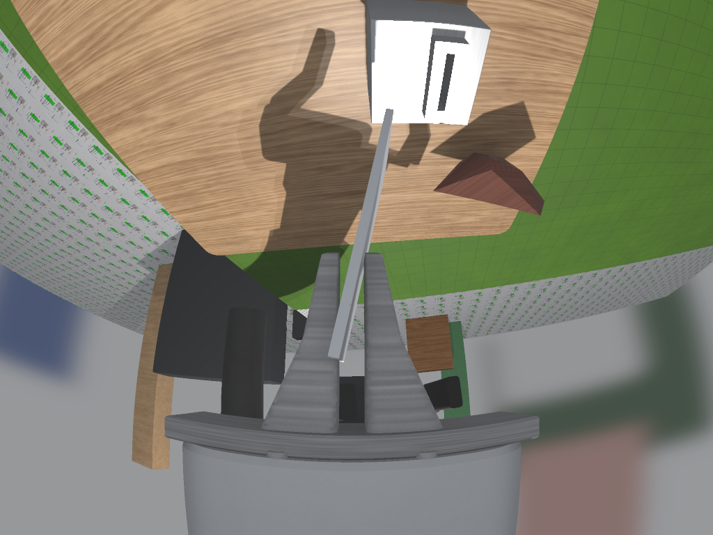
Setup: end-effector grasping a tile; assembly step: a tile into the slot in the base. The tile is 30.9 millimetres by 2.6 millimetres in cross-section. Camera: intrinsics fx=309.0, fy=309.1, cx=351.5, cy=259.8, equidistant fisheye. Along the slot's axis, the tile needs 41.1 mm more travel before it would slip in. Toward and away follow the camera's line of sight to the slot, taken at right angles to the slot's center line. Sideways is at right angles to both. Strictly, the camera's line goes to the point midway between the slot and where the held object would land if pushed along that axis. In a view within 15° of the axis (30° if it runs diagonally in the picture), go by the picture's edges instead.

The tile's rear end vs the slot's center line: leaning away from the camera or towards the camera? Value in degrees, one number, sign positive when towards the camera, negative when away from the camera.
-2
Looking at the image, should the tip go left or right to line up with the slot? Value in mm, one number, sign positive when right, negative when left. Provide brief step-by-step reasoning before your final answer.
Tip at (386, 139), slot at (445, 83)
Gap along the axis ≈ 41.1 mm
Pushed straight in, it lands at (377, 84)
Its miss has a component of 64.9 px left
Scale that way ≈ 2.15 px/mm
Offset = 64.9 / 2.15 = 30.2 mm
Answer: 30.2
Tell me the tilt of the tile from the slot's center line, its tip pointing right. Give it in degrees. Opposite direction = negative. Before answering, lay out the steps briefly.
Tip at (386, 139)
50 mm back along its center line: (357, 268)
If it were straight, that would be at (401, 263)
The difference has a component of 45.8 px left
At about 3.5 px/mm, that's 45.8 / 3.5 = 13.1 mm
Its rear end leans asin(13.1 / 50) = 15° that way, so its tip points right
Answer: 15
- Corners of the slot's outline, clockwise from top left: (446, 53), (455, 54), (444, 110), (437, 110)
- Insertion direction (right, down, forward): [-0.02, -0.88, 0.47]
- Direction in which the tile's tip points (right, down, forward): [0.21, -0.92, 0.34]
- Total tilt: 15 deg
